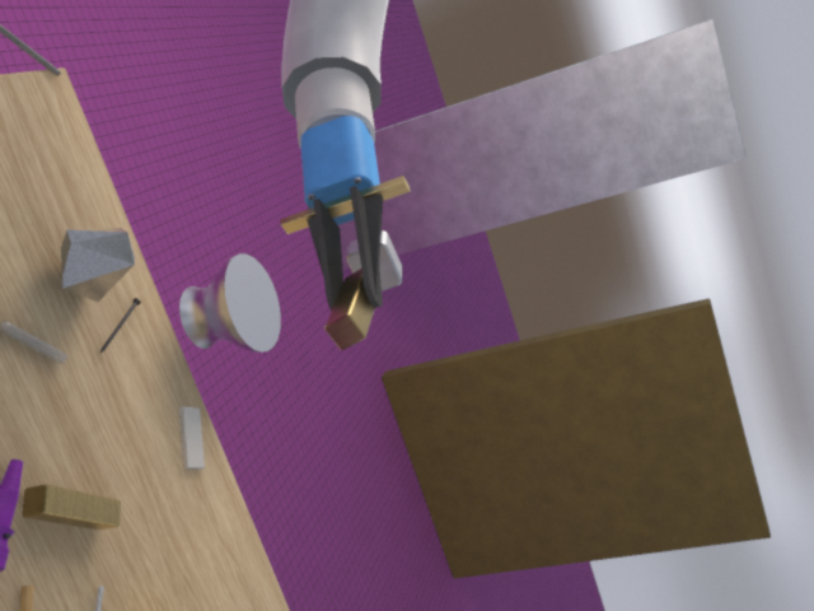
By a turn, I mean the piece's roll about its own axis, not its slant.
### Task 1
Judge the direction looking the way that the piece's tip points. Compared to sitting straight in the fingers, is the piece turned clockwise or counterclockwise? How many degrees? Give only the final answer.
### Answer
Clockwise, 13.2°

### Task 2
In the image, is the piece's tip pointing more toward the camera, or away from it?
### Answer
Toward

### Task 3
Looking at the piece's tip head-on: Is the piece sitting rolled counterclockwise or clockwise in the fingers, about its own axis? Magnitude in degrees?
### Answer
Counterclockwise, 13.2°

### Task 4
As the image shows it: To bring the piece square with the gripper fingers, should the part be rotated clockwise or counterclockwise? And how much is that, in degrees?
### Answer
Clockwise, 13.2°
